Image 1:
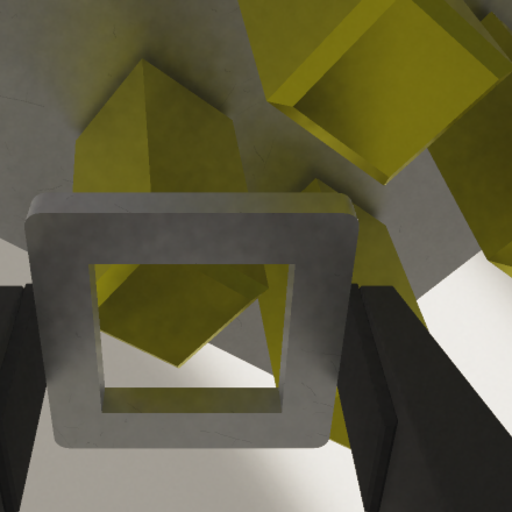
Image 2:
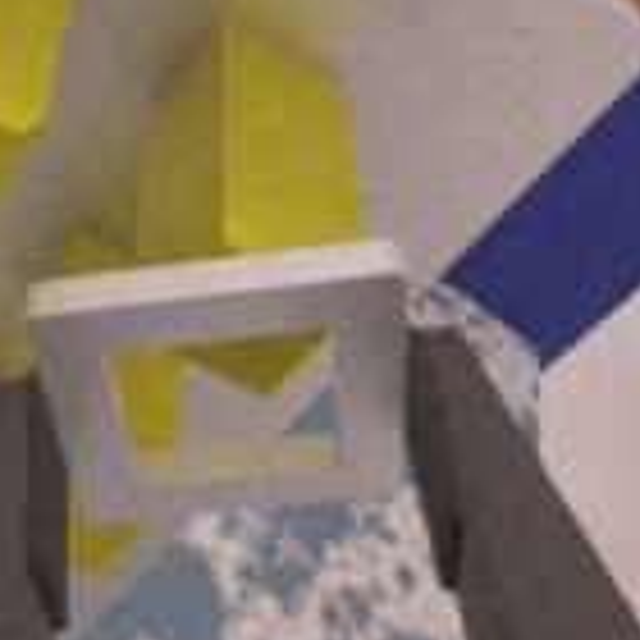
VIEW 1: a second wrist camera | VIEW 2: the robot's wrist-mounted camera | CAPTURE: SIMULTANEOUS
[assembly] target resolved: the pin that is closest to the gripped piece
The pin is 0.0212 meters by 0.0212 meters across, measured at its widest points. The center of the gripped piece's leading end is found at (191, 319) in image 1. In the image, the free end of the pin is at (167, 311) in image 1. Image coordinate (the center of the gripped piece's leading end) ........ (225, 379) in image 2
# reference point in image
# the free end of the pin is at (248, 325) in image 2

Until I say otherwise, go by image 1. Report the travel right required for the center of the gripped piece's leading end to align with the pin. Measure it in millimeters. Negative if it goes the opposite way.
-3
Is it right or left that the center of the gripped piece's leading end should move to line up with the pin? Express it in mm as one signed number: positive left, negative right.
+3
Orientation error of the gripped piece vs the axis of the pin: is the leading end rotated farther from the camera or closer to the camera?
farther
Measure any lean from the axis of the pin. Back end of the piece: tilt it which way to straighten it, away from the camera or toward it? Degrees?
Away from the camera, 7°
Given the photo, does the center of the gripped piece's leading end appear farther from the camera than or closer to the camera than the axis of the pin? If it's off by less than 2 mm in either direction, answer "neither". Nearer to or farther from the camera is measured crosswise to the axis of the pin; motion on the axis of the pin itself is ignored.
closer
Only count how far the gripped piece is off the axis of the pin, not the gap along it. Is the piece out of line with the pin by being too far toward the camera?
Yes
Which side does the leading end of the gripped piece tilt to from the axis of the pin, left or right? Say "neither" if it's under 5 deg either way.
neither
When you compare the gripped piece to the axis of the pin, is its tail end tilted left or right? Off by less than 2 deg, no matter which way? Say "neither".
left
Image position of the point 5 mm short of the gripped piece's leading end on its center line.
(191, 342)
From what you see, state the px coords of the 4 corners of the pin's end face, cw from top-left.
(156, 247), (251, 300), (177, 366), (84, 322)
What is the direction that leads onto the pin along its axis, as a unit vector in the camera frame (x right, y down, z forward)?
[-0.08, -0.67, 0.74]
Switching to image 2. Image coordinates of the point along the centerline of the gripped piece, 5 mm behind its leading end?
(229, 412)
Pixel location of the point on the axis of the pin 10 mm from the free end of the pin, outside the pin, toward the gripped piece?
(249, 383)
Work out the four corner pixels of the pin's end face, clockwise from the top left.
(228, 244), (352, 309), (266, 398), (148, 340)
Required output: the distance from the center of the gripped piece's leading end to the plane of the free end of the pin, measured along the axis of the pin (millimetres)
5
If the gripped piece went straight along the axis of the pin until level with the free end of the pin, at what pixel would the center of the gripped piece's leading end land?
(225, 348)
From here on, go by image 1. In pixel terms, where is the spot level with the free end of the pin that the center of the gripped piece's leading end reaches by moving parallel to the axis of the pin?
(188, 292)
